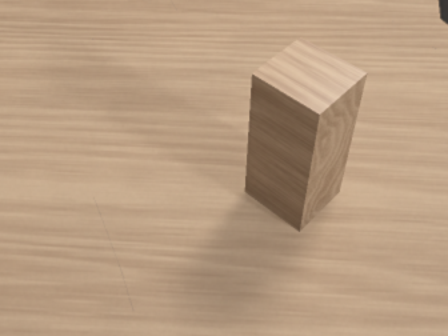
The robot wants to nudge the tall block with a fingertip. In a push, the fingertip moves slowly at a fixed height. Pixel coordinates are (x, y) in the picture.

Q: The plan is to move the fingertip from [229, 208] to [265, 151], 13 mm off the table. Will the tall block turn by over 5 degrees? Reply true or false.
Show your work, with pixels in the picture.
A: In the picture, it goes mostly up.
The center of mass is at [299, 138]. Projected to the push's height, it's at [294, 172].
The push's line passes left of the center of mass.
Pushing up, left of the center of mass, turns it clockwise.
Answer: true
